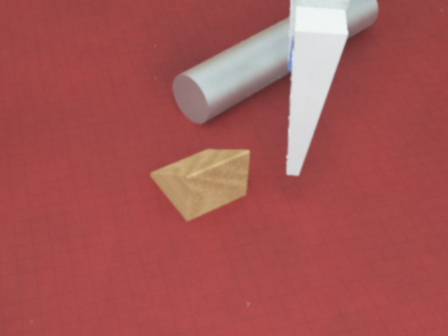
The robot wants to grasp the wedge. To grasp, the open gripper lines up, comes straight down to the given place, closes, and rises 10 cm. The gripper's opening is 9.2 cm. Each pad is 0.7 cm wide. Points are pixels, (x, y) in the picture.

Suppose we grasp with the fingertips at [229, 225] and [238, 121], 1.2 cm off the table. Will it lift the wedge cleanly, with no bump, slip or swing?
No.
